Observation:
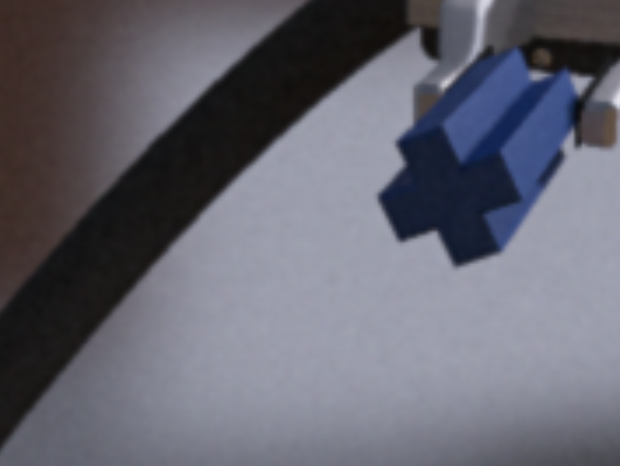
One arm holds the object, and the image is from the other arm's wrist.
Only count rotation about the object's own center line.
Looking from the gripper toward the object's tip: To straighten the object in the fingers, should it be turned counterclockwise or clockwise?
counterclockwise
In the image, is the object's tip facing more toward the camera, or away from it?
toward
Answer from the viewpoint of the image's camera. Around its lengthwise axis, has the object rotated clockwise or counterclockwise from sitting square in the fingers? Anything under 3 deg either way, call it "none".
counterclockwise
